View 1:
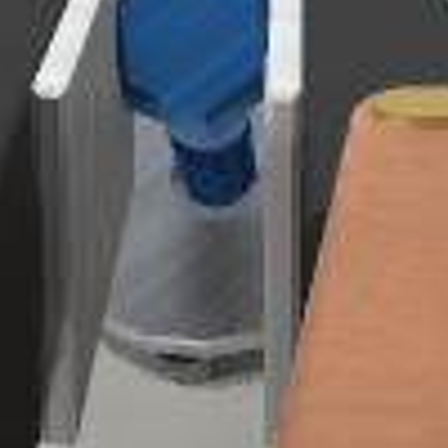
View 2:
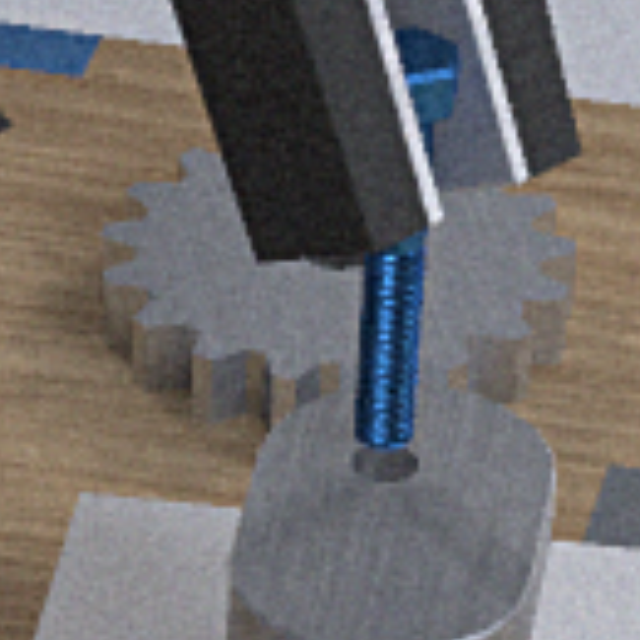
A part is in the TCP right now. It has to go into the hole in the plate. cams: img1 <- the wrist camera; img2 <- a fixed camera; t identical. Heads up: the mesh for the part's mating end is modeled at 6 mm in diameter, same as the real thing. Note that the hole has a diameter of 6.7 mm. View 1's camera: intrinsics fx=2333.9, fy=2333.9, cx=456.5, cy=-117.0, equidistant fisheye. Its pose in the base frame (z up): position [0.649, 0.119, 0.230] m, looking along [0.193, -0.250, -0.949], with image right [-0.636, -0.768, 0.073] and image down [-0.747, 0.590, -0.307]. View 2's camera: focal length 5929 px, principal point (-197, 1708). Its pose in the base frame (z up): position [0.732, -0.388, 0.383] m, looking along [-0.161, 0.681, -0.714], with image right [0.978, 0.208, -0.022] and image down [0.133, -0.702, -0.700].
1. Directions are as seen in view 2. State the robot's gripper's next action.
It's lined up and straight, so guide it straight in.
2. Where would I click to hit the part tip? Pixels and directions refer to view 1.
(216, 170)
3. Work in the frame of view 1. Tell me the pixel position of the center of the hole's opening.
(215, 176)
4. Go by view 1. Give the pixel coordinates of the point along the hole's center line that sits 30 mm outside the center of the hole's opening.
(202, 90)
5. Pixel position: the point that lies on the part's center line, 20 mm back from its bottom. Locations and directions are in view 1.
(207, 113)
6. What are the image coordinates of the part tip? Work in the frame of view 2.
(383, 435)
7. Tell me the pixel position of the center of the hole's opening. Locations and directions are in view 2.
(384, 462)
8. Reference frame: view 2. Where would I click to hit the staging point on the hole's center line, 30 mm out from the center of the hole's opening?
(399, 191)
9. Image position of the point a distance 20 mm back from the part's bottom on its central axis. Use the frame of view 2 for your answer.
(394, 254)
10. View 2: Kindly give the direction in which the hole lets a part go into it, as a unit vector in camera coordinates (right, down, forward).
[0.02, 0.70, 0.71]
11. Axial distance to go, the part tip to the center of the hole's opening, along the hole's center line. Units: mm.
3 mm
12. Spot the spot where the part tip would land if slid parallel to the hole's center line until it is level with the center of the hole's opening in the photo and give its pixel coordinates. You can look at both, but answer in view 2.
(381, 463)
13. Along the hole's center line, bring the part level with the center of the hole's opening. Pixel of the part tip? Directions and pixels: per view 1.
(218, 178)
